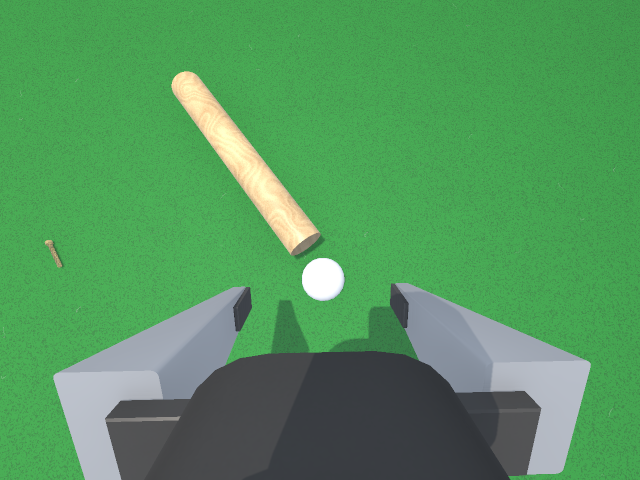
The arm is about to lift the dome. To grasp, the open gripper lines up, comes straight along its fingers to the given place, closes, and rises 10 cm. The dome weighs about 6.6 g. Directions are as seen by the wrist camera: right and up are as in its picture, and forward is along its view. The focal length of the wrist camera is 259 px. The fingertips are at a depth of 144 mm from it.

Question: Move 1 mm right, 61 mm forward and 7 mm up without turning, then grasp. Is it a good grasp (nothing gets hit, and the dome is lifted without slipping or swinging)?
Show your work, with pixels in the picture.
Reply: Open fingertips: (273, 271) and (370, 269)
Their height above the table: 8 mm
Way in: clear.
The fingers overlap it by 13 mm from their tips.
Width at the pads: 31 mm
Once gripped, the pads press on it about 20° from head-on.
Weight: about 6.6 g
Center of mass: (323, 277)
The pads can hold that.
Answer: Yes.
